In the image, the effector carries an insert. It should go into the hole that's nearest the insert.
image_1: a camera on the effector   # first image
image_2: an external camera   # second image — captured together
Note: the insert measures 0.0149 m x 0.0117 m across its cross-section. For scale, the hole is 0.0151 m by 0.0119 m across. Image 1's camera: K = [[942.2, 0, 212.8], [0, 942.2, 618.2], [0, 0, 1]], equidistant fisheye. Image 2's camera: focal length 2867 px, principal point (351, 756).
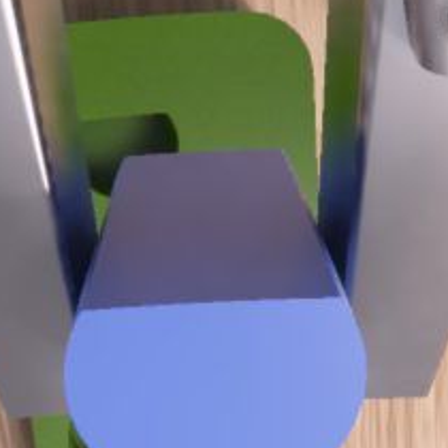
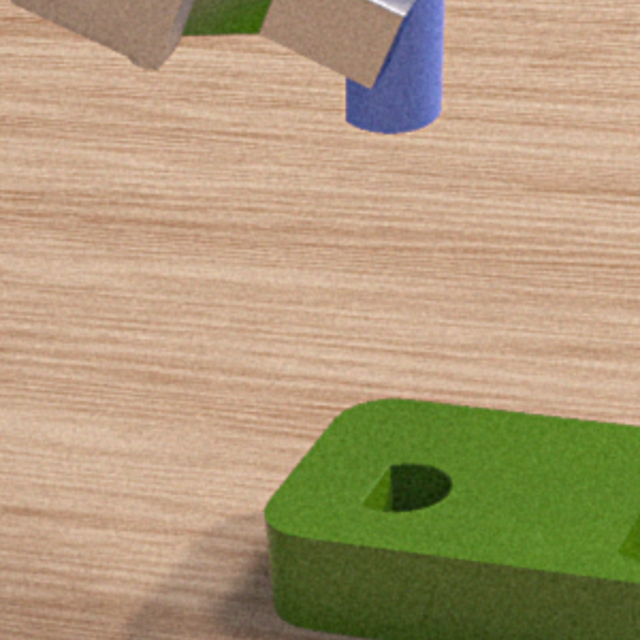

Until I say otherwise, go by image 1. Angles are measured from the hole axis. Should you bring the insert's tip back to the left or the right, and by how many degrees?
The left, 6°

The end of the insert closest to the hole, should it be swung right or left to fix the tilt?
It should be swung left.

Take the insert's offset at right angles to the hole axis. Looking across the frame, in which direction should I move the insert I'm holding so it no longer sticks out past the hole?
To the left.

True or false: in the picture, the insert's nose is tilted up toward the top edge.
True

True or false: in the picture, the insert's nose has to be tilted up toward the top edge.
False

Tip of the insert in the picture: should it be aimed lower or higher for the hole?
lower
